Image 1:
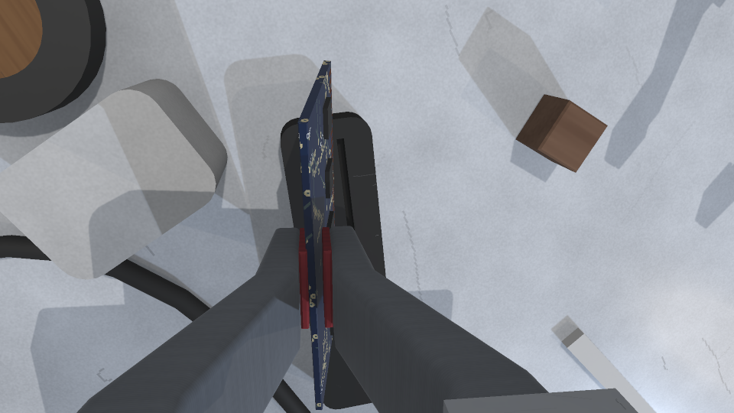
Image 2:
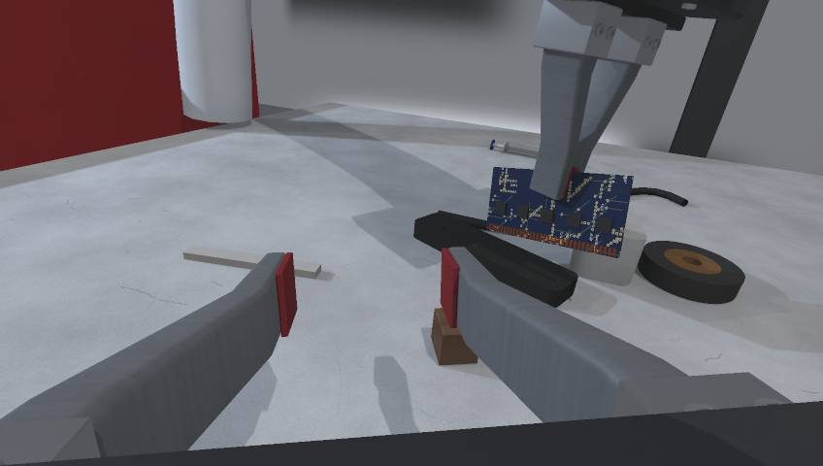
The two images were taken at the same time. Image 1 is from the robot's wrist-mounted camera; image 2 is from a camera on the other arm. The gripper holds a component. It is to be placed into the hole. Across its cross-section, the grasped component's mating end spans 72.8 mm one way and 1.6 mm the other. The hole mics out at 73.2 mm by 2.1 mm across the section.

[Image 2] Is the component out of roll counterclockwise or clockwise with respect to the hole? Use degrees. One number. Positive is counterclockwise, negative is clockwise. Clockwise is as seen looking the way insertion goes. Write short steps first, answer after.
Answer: Across its leading end, its midline runs from [488, 230] to [615, 257]
Matched to the hole, that would run from [485, 230] to [618, 257]
So it's rolled about 6° clockwise
Answer: -6
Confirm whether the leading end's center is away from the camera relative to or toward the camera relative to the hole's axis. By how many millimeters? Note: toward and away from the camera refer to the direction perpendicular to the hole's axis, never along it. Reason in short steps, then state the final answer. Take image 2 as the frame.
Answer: Image 2: leading end at [543, 242], hole at [493, 251]
Image 1: leading end at [331, 202], hole at [354, 257]
Let g be the gap along the axis, d the offset away from image 2's camera, and s the offset to the right in image 2
s ≈ 23.5 mm
In image 2 it looks 9.3 mm out along the axis: 0.89 g + 0.46 d - 0.03 s = 9.3
In image 1 it looks -1.3 mm across the axis (right is positive): -0.96 d - 0.3 s = -1.3
Solving: g = 14.3 mm, d = -6.0 mm
Answer: 6.0 mm toward
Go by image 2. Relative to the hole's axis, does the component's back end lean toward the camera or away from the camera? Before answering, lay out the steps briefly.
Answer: If it were straight, the component would be seen about 65° from end-on
It's seen about 82° from end-on
Its back end leans 82 - 65 = 17° away from the camera, so its leading end points toward the camera
Answer: Away
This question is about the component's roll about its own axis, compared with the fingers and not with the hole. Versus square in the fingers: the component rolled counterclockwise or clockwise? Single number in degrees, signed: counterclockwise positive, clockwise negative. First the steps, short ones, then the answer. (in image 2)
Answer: Across its leading end, its midline runs from [488, 230] to [615, 257]
Square in the fingers, that would run from [489, 230] to [614, 257]
So it's rolled about 1° counterclockwise
Answer: 1
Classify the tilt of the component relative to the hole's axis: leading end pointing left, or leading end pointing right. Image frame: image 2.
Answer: Right
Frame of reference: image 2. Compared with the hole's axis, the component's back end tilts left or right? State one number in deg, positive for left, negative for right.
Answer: 5
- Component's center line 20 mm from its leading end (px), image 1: [321, 248]
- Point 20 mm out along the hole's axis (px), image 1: [364, 289]
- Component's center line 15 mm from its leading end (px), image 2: [548, 212]
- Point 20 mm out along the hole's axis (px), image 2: [500, 217]
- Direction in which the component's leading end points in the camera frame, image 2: [-0.09, 0.98, 0.15]
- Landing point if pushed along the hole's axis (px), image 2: [537, 266]
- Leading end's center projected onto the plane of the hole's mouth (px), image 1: [326, 186]
